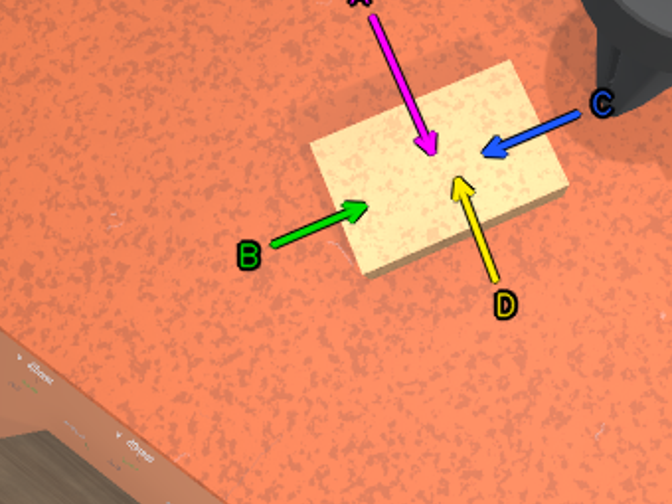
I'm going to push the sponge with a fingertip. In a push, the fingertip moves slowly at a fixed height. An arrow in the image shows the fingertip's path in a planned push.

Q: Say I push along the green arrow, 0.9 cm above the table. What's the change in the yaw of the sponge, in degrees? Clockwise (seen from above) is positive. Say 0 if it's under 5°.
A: 0
